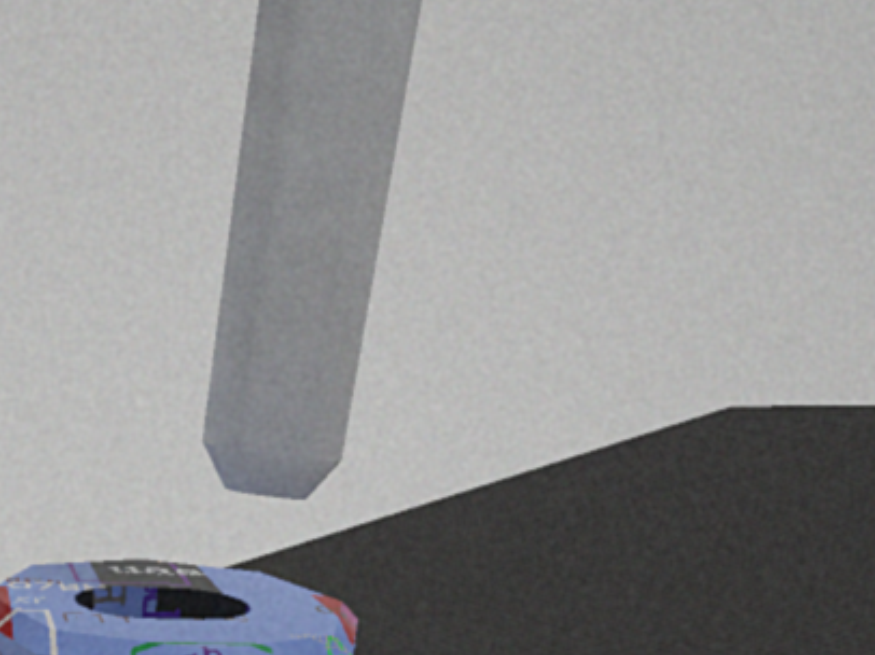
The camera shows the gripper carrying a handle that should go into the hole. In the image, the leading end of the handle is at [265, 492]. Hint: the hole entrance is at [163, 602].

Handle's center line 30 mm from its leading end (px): [318, 142]
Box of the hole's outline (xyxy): [74, 586, 250, 619]
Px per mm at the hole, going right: 10.2
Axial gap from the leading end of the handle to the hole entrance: 11.1 mm
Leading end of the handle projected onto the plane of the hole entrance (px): [254, 605]
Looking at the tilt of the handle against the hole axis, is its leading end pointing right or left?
Left
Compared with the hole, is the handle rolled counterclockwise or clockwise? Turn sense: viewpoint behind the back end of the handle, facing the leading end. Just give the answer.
Clockwise
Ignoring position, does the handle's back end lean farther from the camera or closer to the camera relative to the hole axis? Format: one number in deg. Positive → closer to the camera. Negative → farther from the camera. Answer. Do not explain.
-1
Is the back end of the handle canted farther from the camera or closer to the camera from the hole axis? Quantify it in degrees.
Farther, 1°
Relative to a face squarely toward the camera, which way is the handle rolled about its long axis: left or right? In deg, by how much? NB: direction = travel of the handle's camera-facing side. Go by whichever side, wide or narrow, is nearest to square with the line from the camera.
Right, 11°
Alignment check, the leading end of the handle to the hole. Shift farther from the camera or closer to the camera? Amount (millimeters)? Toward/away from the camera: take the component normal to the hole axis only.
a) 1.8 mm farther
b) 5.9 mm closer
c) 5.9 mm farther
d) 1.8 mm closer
d
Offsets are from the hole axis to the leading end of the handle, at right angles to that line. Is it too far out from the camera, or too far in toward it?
Too far out from the camera, 1.8 mm.
